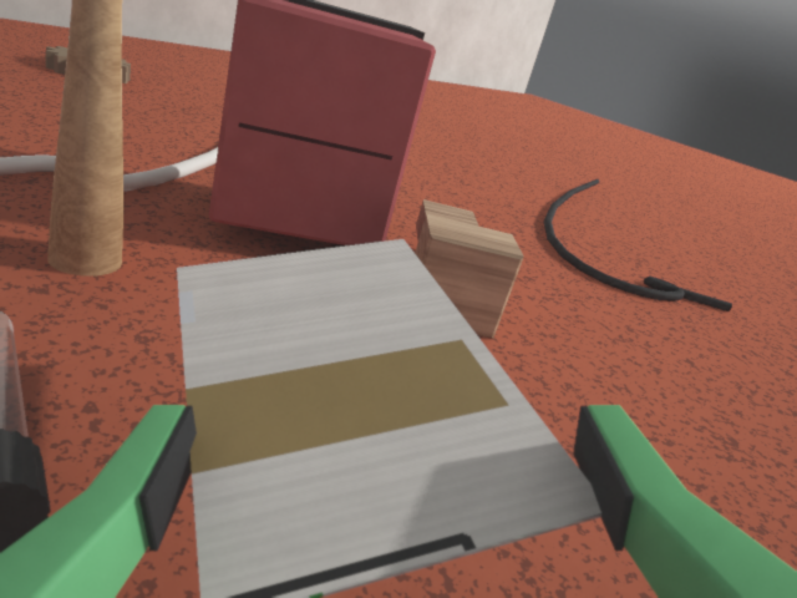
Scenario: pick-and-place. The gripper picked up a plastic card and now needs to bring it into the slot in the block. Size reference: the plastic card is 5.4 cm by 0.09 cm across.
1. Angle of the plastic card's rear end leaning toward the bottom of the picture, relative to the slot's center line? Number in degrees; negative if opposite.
4
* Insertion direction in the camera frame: [-0.14, -0.46, 0.88]
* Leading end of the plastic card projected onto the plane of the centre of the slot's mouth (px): x=293, y=161
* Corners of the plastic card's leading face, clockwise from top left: x=183, y=266, x=397, y=239, x=397, y=242, x=183, y=270
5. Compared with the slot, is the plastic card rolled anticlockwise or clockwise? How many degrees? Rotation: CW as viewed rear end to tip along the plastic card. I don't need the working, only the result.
Anticlockwise, 14 deg
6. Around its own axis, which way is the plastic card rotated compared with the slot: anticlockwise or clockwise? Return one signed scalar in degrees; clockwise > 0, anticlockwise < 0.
-14
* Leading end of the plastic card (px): x=295, y=253
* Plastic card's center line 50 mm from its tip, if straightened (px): x=299, y=374
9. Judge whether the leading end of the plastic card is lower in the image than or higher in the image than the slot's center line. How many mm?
Lower, 6.7 mm
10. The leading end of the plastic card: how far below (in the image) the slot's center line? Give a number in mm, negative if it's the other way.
6.7
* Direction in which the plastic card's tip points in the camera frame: [-0.31, -0.50, 0.81]
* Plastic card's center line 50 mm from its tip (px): x=351, y=385
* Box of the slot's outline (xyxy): [240, 122, 390, 159]
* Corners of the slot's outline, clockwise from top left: x=241, y=122, x=390, y=155, x=389, y=159, x=240, y=127
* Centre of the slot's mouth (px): x=317, y=141
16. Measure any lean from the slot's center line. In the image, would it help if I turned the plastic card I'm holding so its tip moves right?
Yes
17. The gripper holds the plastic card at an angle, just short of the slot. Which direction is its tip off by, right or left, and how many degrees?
Left, 10 degrees
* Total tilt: 11 deg
